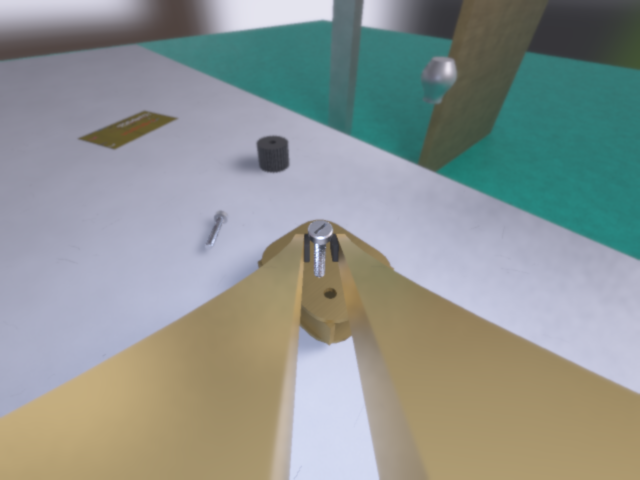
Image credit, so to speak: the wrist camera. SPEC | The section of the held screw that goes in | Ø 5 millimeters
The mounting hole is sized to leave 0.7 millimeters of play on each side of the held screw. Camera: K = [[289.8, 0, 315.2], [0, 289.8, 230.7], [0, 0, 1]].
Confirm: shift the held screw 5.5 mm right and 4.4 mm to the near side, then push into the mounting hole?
Not yet. Swing the held screw's back end 7 deg to the far side, pivoting on its tip. Then make that move, and guide it straight in.
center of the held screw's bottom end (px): [319, 273]
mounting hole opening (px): [330, 293]
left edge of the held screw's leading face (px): [314, 272]
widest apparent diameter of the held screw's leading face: 10 px
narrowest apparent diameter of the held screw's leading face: 9 px
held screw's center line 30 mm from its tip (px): [320, 231]
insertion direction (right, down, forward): [-0.01, 0.73, 0.68]
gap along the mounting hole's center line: 9.0 mm
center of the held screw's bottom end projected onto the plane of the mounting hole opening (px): [318, 285]
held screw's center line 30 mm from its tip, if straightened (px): [320, 224]
